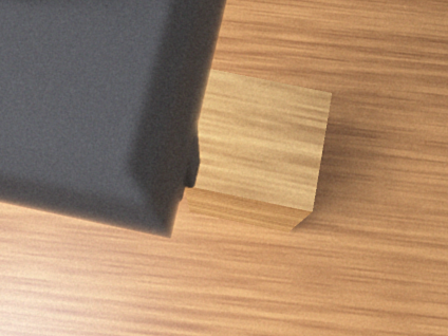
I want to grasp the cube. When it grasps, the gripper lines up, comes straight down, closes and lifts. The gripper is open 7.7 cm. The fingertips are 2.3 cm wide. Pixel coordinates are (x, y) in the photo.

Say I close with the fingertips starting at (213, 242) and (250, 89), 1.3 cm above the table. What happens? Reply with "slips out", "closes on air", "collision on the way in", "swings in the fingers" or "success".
success
